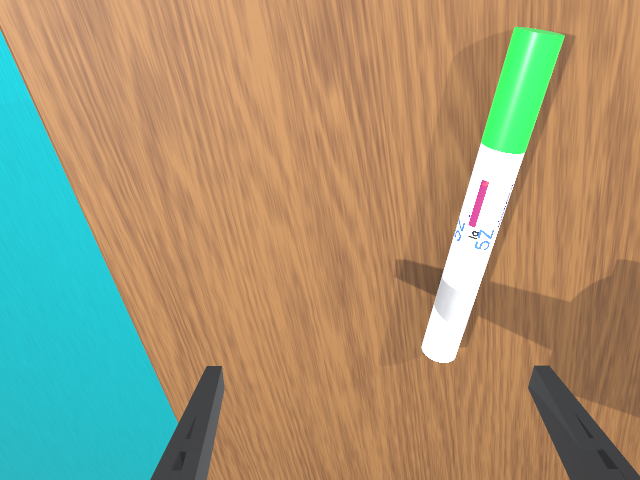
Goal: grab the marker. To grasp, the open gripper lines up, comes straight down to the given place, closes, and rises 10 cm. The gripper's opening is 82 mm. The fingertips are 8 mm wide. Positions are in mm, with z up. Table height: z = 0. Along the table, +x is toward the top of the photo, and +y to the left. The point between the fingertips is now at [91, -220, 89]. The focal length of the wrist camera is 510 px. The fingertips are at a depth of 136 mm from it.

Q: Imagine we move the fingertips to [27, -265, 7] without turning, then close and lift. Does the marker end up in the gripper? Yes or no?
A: Yes

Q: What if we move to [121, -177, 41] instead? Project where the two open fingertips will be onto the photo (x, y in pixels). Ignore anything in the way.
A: [100, 195] and [357, 196]

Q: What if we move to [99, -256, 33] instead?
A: [347, 243] and [578, 243]
